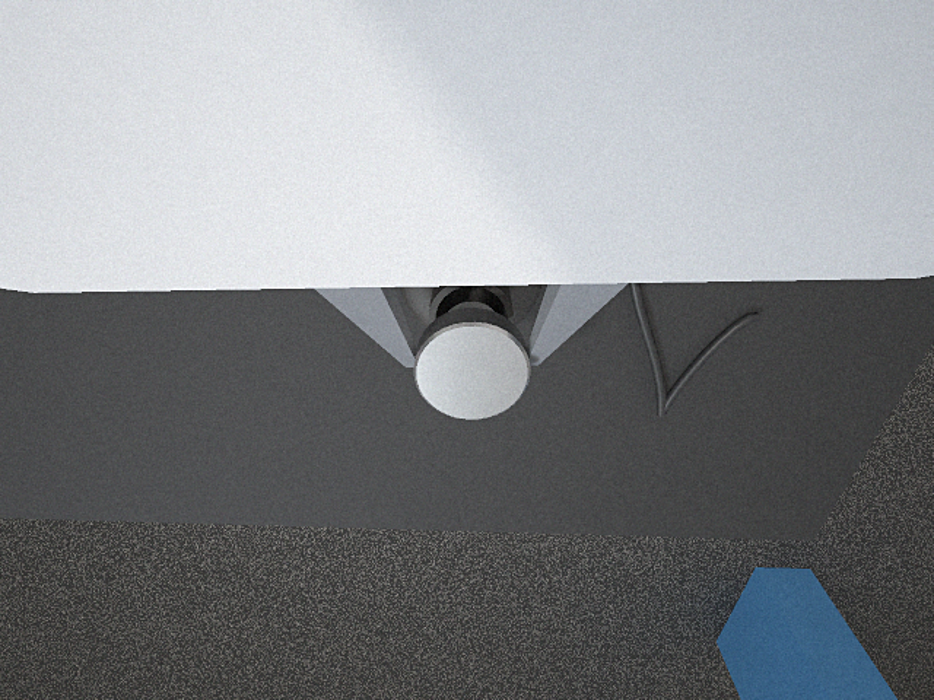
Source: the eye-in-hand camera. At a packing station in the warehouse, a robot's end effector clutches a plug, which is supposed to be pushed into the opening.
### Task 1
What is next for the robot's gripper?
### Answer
It's lined up and straight, so guide it straight in.
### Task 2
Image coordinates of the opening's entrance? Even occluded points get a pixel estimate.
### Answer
[471, 319]
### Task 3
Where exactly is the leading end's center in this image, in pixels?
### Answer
[471, 328]
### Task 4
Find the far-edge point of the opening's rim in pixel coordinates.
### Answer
[471, 350]
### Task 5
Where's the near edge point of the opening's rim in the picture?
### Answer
[470, 286]
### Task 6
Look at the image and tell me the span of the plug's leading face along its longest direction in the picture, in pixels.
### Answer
59 px
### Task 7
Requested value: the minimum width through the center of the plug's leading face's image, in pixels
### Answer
52 px
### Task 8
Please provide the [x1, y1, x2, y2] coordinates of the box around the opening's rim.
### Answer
[435, 286, 506, 350]
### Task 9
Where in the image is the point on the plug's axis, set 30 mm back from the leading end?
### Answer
[471, 370]
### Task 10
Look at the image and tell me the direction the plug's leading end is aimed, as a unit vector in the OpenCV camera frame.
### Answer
[0.00, -0.51, 0.86]
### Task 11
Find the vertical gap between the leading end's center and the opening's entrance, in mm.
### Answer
6.8 mm
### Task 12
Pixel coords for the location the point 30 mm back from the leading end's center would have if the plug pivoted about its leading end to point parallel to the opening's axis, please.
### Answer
[472, 370]
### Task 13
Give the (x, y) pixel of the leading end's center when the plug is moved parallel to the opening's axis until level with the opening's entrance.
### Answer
[471, 320]
